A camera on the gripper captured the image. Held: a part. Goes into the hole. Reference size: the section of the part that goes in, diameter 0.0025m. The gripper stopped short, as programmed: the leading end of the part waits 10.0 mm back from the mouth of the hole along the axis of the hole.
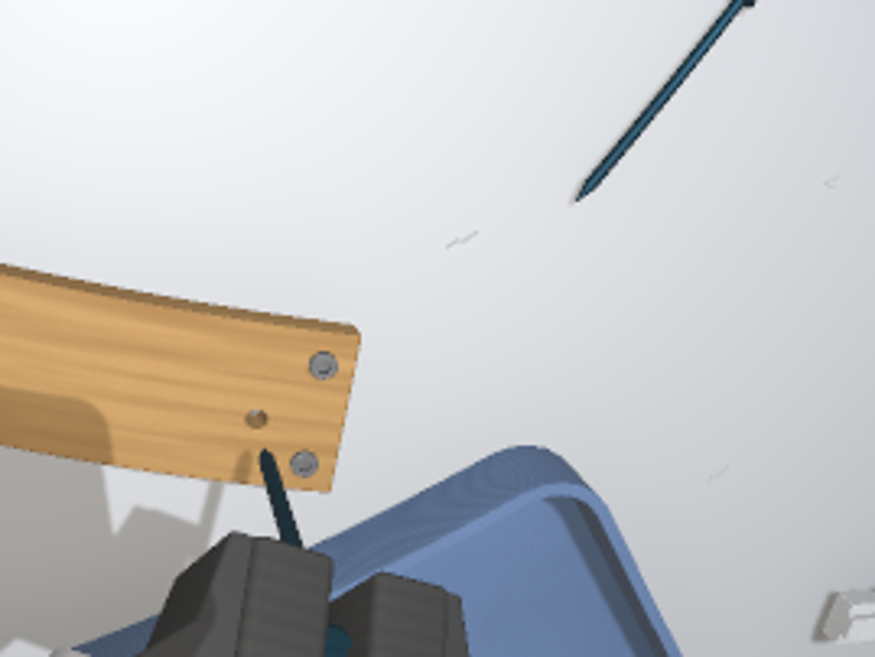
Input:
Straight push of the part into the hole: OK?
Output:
Yes. It's lined up and straight, so slide it straight in.

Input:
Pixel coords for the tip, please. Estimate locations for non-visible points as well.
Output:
[263, 448]

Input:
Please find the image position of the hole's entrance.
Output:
[256, 420]

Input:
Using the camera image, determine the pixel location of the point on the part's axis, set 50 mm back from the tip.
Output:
[324, 640]

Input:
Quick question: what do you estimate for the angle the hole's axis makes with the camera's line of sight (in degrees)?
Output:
25°

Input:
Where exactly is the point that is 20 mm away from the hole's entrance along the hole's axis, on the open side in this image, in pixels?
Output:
[273, 477]

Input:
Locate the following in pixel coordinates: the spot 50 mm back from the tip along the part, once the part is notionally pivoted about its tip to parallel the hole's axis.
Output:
[324, 640]

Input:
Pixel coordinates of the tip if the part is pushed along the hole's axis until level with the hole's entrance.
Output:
[255, 422]

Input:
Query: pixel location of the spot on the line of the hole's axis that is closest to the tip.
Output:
[264, 447]
